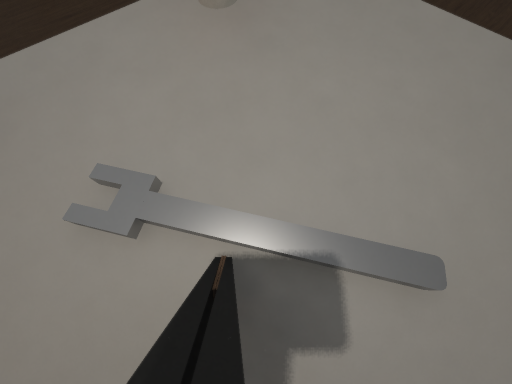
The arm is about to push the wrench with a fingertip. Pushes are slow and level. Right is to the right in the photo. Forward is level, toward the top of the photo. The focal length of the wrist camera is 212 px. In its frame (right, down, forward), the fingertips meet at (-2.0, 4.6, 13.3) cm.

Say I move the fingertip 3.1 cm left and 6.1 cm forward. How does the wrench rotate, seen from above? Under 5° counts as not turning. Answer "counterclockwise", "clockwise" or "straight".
clockwise

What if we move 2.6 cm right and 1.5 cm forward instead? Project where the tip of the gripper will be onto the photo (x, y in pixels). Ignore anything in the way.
(265, 240)

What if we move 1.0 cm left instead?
(208, 264)

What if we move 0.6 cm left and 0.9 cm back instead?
(213, 280)
